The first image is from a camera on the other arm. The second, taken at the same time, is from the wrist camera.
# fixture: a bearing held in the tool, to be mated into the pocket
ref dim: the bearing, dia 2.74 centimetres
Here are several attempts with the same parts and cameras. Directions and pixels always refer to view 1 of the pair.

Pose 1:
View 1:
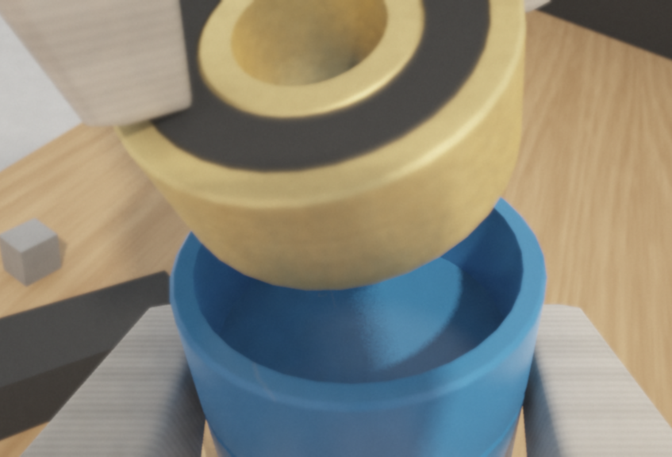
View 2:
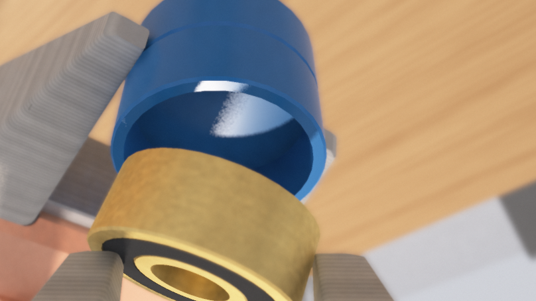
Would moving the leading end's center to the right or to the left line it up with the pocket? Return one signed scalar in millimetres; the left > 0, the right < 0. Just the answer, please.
-1

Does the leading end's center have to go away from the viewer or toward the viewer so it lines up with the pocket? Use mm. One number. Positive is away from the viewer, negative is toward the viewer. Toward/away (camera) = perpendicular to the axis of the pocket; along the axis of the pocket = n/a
-2

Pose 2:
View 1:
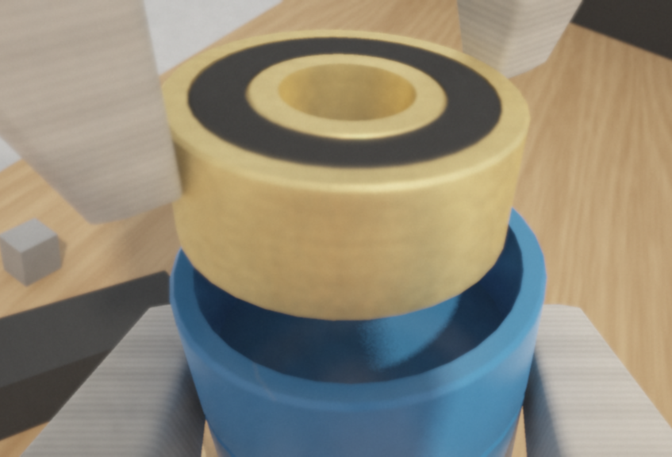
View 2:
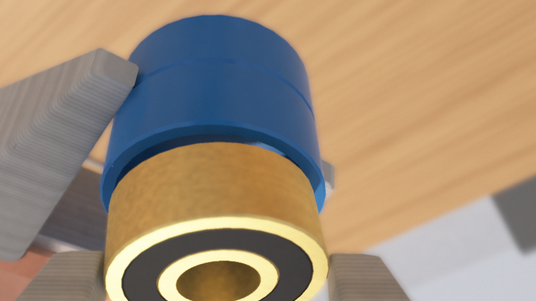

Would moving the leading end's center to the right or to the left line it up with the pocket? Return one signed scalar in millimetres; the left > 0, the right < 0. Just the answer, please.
-1

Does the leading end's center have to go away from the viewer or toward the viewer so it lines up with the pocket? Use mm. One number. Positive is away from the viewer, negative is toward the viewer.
-2
